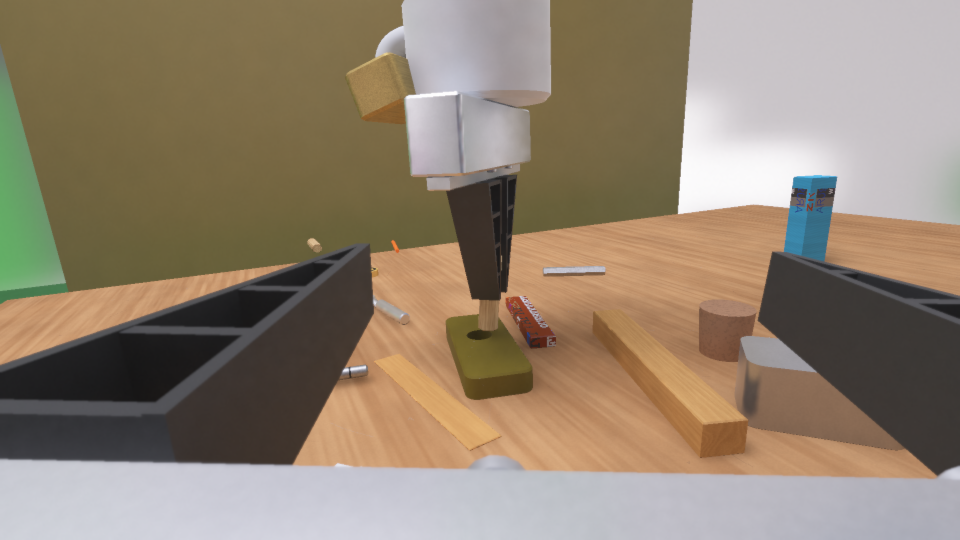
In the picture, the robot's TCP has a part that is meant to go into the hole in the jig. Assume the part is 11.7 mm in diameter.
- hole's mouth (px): (479, 334)
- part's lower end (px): (487, 328)
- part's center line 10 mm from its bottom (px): (488, 312)
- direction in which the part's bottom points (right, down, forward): [-0.05, 0.97, 0.24]
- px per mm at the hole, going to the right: 1.7
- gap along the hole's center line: 5 mm
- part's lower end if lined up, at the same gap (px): (478, 327)
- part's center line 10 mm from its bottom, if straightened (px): (487, 312)
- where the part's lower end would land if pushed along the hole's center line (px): (488, 335)

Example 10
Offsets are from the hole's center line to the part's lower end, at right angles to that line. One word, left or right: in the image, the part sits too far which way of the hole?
right

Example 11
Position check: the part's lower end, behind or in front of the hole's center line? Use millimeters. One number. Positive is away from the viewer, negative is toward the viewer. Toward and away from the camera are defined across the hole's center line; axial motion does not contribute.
-2

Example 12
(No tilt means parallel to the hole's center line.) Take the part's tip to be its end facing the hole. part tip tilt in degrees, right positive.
-4.9

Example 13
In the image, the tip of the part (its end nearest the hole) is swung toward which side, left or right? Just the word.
left
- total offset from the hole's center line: 6 mm
